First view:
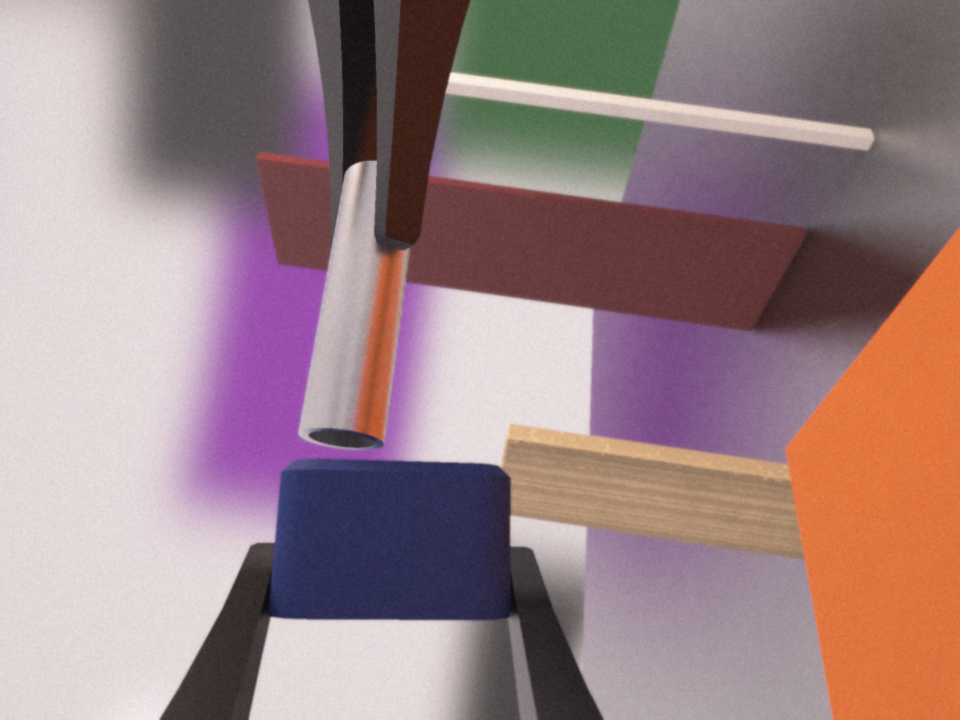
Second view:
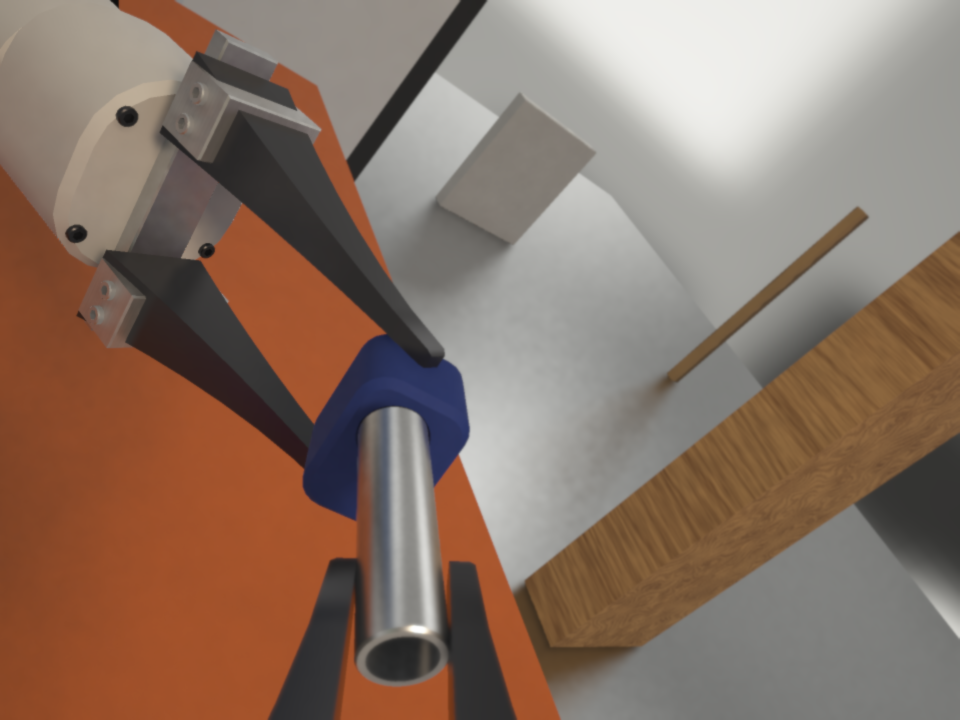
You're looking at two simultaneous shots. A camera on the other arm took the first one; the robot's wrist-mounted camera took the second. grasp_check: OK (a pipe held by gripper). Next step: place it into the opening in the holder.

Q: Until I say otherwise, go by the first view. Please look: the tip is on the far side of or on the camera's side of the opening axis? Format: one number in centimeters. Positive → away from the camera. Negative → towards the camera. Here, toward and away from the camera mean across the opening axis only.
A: -0.14
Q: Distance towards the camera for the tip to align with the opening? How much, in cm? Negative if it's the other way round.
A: -0.14
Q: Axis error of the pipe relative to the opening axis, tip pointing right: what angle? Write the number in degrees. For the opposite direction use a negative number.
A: -5.0
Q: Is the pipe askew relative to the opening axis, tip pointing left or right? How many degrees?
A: left, 5.0°
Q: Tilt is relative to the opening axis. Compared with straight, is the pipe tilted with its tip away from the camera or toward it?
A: It's tilted with its tip toward the camera.
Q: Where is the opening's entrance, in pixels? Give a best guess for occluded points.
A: [359, 466]
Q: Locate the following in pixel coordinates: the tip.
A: [341, 439]
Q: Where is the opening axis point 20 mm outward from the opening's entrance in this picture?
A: [366, 343]
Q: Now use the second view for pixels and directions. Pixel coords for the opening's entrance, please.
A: [393, 437]
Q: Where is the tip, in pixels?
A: [393, 434]
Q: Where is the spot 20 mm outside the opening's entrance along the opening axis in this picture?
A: [391, 501]
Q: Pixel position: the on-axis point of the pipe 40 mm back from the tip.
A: [401, 610]
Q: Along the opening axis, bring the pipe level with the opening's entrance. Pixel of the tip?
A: [393, 423]
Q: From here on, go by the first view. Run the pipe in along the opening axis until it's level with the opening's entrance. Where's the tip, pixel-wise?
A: [340, 464]
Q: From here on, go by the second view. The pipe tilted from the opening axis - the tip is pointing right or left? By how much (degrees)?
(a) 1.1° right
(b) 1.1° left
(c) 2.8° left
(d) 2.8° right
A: c
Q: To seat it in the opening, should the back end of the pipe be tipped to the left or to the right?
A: left
